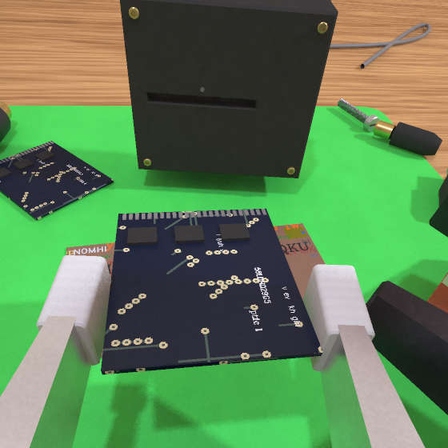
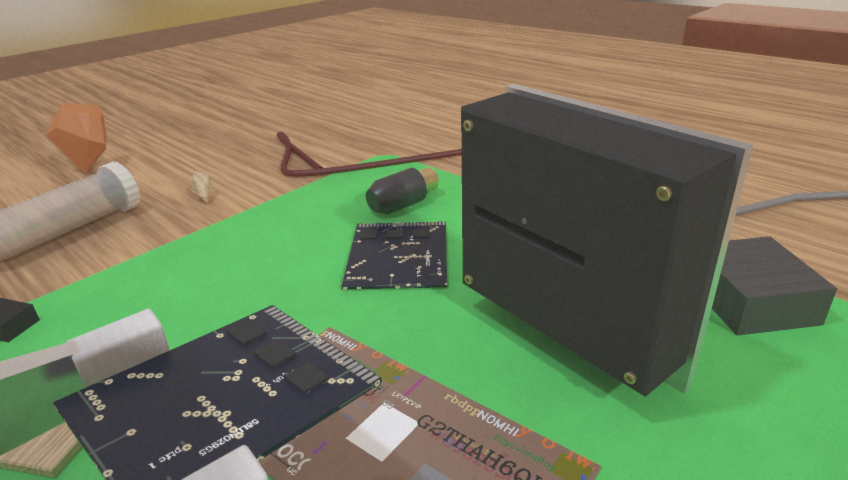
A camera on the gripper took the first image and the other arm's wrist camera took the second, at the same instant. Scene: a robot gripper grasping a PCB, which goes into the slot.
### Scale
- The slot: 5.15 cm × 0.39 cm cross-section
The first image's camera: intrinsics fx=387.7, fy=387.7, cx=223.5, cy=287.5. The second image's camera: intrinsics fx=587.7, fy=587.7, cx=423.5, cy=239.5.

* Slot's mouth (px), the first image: x=202, y=101
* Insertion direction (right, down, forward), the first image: [0.00, -0.75, 0.66]

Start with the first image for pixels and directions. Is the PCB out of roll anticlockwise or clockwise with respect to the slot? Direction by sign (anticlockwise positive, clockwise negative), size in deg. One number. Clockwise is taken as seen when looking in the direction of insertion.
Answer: 1
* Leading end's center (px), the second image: x=322, y=340

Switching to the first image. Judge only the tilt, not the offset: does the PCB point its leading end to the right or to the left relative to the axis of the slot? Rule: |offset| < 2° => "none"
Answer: Left

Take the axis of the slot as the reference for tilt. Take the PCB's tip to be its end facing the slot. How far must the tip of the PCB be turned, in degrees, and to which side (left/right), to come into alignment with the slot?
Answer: 7 degrees, right

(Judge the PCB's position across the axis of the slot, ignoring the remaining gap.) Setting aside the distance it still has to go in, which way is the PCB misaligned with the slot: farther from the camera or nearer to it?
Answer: Farther

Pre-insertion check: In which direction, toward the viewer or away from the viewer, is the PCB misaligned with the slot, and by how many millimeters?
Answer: Away from the viewer, 1.5 mm
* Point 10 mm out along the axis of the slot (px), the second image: x=504, y=243
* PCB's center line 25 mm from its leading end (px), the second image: x=244, y=381
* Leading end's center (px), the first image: x=194, y=212
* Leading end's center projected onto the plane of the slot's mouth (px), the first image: x=203, y=104
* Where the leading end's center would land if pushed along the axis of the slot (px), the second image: x=524, y=238
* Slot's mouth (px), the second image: x=523, y=234
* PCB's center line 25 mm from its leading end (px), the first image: x=200, y=259

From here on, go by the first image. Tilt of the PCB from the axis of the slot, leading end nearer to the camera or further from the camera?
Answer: Further

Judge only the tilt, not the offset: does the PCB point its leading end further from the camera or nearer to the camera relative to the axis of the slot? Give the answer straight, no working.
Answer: Further
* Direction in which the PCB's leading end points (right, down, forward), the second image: [0.69, -0.31, 0.66]
